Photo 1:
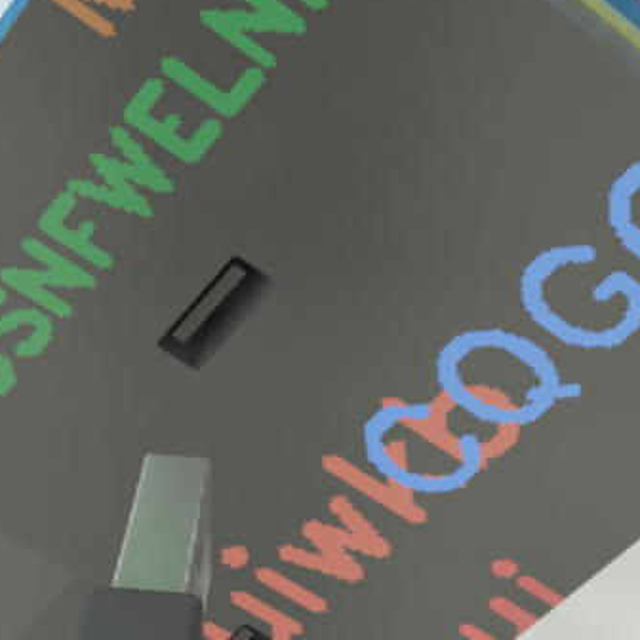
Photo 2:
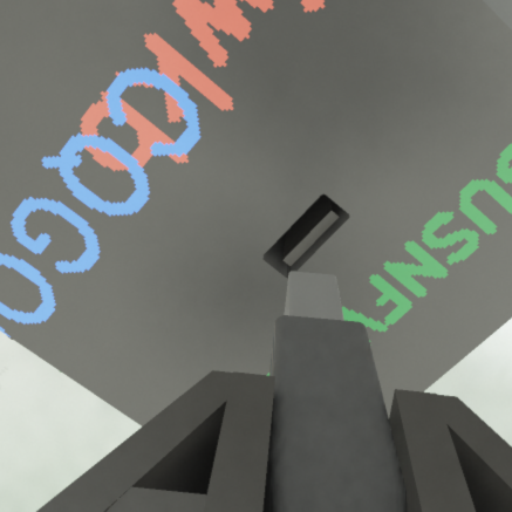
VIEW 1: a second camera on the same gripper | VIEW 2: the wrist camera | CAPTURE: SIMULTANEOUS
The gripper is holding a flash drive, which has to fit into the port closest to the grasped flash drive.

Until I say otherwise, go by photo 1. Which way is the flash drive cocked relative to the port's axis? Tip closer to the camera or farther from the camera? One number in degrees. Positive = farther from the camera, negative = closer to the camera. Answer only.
-5

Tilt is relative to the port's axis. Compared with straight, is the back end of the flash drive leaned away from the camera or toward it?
Away from the camera

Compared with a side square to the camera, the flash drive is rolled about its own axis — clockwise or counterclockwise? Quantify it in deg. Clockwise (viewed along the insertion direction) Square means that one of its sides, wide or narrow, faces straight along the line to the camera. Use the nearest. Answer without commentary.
counterclockwise, 9 deg

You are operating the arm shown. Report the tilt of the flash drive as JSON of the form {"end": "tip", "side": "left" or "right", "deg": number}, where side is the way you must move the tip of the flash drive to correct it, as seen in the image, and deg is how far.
{"end": "tip", "side": "left", "deg": 2}

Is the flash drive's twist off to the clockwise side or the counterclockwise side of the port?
counterclockwise

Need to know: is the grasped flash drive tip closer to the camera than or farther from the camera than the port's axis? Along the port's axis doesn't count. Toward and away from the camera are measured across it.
farther

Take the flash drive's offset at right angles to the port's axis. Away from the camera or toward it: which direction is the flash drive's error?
Away from the camera.
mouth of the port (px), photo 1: (215, 314)
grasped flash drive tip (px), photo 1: (179, 515)
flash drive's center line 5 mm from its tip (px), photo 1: (167, 572)
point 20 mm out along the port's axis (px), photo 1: (191, 464)
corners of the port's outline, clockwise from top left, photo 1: (234, 253), (278, 283), (197, 371), (154, 344)
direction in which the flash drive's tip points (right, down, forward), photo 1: [0.06, -0.52, 0.85]
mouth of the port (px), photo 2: (305, 237)
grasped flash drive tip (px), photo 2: (305, 328)
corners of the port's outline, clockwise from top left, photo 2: (323, 192), (351, 216), (288, 279), (260, 257)
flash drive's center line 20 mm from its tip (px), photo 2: (314, 465)
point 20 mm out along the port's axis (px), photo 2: (301, 317)
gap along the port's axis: 24.0 mm
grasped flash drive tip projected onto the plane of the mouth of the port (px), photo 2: (309, 229)
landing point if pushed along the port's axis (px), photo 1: (211, 325)

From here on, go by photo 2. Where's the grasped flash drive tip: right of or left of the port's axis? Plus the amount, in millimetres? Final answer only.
right, 0.5 mm
